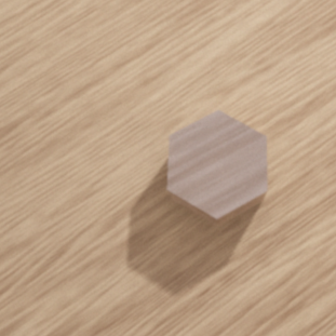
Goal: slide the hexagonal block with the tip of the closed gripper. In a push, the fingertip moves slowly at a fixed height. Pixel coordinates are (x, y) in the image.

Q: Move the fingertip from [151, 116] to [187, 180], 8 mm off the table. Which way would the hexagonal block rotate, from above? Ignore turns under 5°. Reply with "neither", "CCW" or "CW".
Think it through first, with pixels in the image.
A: In the image, it goes mostly down.
The center of mass is at [217, 168].
The push's line passes left of the center of mass.
Pushing down, left of the center of mass, turns it counterclockwise.
Answer: CCW
